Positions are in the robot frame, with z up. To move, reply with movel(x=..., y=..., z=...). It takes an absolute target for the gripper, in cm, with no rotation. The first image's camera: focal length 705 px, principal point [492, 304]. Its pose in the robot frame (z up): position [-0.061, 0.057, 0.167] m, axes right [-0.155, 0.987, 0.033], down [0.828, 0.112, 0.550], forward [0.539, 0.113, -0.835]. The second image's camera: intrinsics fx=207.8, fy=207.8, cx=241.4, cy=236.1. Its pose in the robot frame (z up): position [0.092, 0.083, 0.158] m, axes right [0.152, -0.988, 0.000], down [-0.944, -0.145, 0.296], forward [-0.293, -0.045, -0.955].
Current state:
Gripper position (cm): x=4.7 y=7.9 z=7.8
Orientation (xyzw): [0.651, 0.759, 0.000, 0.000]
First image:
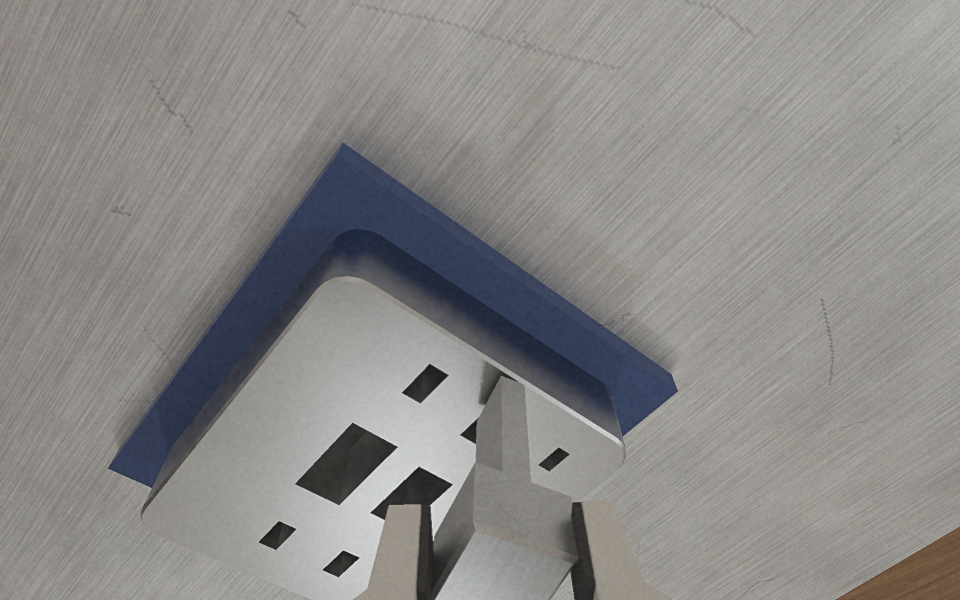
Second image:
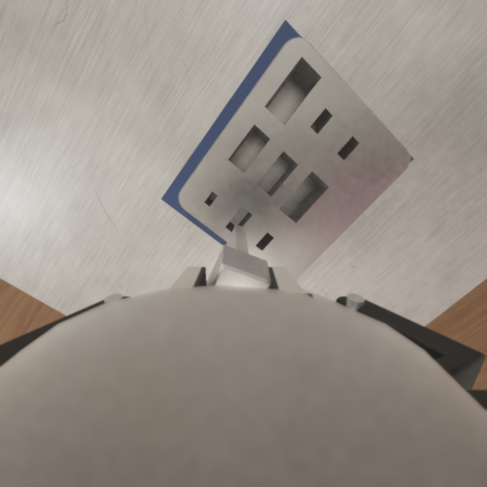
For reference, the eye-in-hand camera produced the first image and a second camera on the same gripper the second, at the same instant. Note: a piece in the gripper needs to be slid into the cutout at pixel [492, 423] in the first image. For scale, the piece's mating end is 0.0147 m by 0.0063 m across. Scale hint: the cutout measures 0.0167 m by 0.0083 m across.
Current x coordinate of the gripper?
4.7
